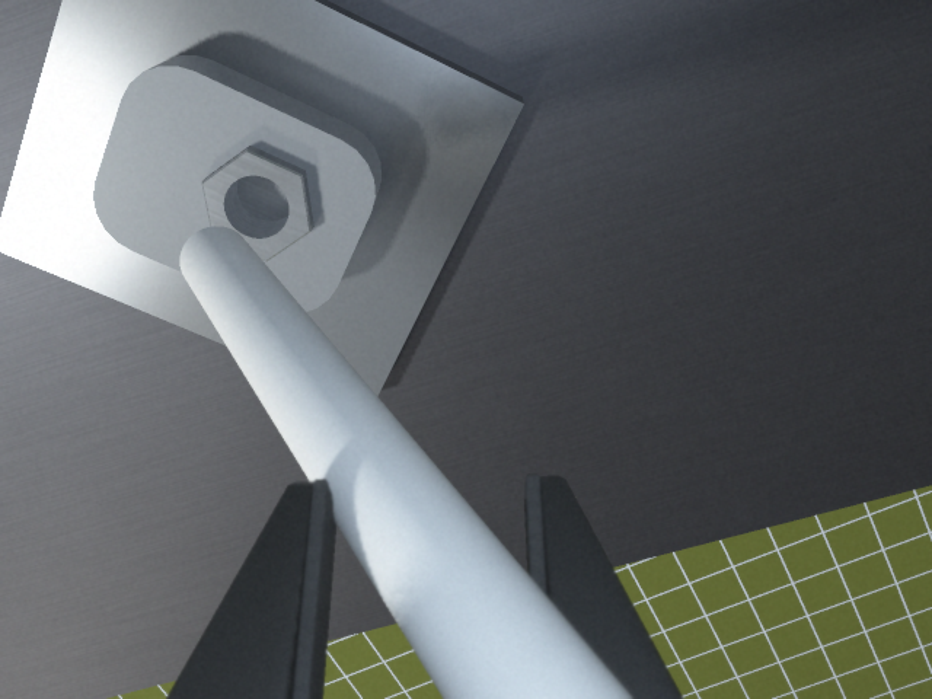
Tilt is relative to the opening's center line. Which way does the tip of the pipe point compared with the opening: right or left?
Left

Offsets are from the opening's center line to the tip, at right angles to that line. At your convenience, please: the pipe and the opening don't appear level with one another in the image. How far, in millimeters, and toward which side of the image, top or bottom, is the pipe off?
Toward the top, 0.7 mm
